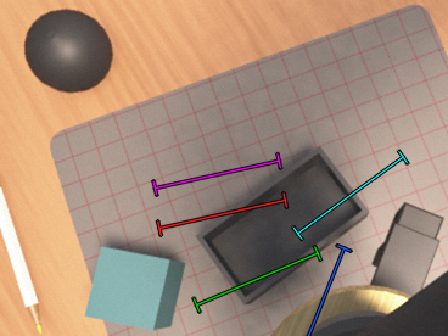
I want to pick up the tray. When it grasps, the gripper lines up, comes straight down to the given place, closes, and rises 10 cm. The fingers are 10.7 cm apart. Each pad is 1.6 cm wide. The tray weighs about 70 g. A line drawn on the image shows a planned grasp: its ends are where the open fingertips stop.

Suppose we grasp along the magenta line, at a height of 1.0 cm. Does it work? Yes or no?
No
